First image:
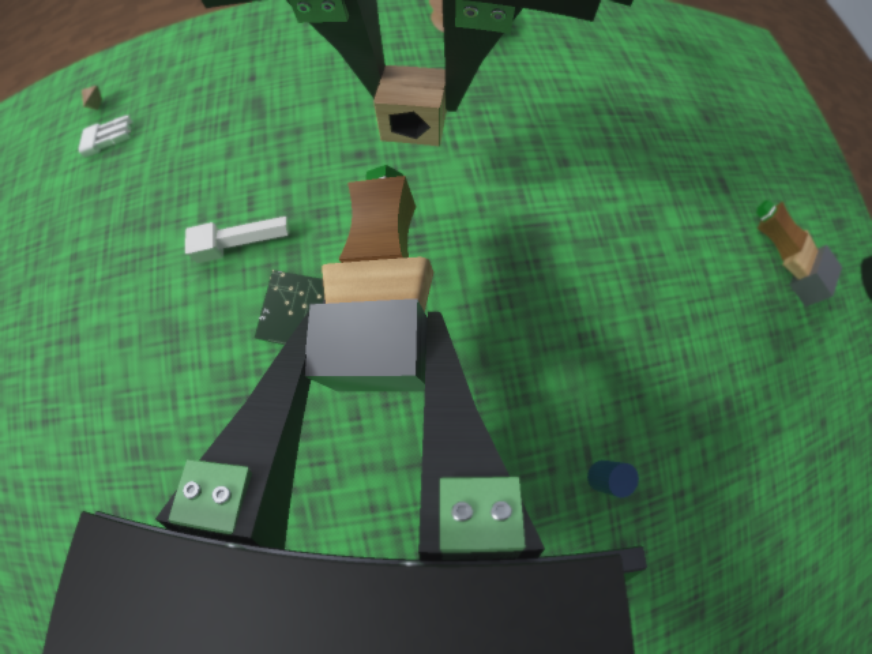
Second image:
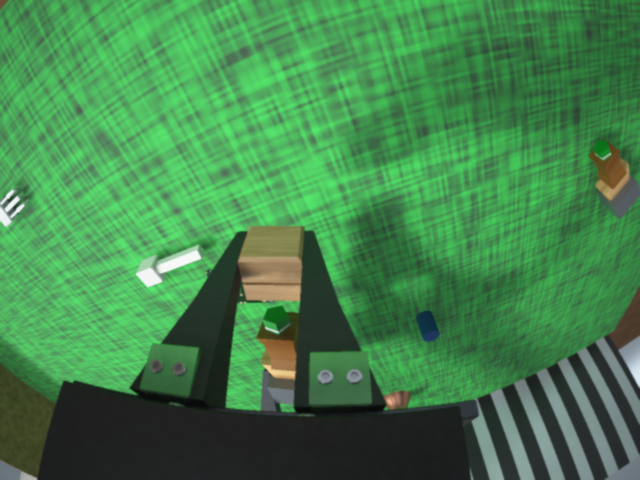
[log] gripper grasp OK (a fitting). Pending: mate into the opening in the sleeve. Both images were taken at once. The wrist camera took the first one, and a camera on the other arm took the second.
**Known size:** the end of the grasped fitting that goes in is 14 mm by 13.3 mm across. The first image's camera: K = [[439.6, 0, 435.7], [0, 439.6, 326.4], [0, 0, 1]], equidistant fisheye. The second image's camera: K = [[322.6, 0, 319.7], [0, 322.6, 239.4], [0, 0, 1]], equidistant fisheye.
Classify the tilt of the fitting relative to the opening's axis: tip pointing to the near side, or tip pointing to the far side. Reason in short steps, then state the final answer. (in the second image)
Tip at (274,314)
50 mm back along its center line: (294,366)
If it were straight, that would be at (284,363)
The difference has a component of 4.6 px to the near side
At about 1.31 px/mm, that's 4.6 / 1.31 = 3.5 mm
Its rear end leans asin(3.5 / 50) = 4° that way, so its tip points to the far side
Final answer: far side

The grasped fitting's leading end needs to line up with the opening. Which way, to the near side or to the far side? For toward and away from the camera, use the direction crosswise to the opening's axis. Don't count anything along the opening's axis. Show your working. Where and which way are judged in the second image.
The second image: tip at (274,314), opening at (278,281)
The first image: tip at (384,175), opening at (408,125)
Let g be the gap along the axis, d the offset away from the second image's camera, and s the offset to the right in the second image
s ≈ -4.0 mm
In the second image it looks 16.9 mm out along the axis: 0.73 g - 0.69 d - 0.01 s = 16.9
In the first image it looks 20.7 mm out along the axis: 0.77 g + 0.64 d = 20.7
Solving: g = 25.1 mm, d = 2.1 mm
Final answer: near side

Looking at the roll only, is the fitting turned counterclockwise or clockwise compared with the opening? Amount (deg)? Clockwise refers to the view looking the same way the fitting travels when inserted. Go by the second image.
8 degrees counterclockwise

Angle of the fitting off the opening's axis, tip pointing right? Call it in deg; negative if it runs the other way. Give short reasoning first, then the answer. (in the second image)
Tip at (274,314)
50 mm back along its center line: (294,366)
If it were straight, that would be at (284,363)
The difference has a component of 9.9 px right
At about 1.57 px/mm, that's 9.9 / 1.57 = 6.3 mm
Its rear end leans asin(6.3 / 50) = 7° that way, so its tip points left
Final answer: -7
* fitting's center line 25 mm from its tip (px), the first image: (380,232)
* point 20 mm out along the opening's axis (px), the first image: (398,163)
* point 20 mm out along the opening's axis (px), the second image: (282,309)
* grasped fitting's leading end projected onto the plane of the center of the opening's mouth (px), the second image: (269,279)
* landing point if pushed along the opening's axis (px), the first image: (397,126)
